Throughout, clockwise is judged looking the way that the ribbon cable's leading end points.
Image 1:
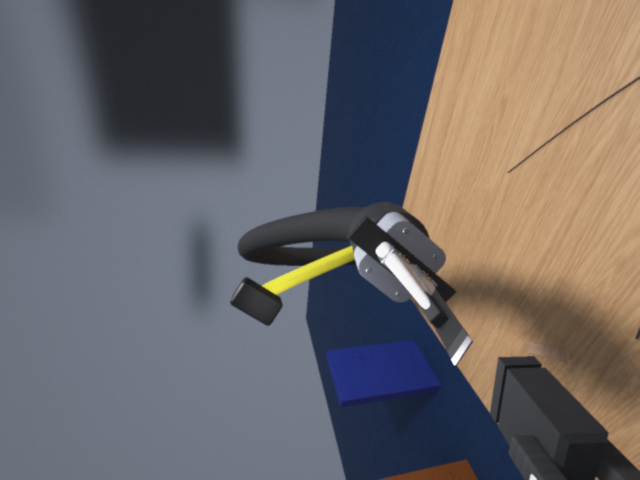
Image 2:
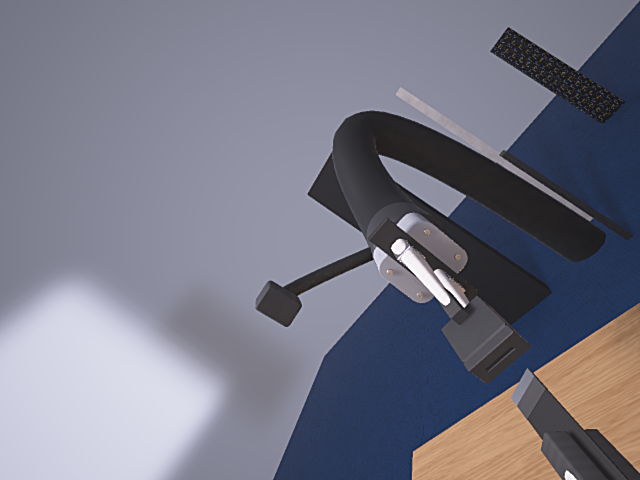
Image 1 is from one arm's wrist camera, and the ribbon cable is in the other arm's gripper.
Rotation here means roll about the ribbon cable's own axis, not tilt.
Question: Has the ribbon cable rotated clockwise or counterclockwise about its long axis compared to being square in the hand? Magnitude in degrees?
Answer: Clockwise, 17 deg

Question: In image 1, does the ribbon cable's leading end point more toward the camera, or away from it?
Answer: Toward

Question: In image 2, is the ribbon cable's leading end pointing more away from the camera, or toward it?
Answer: Away
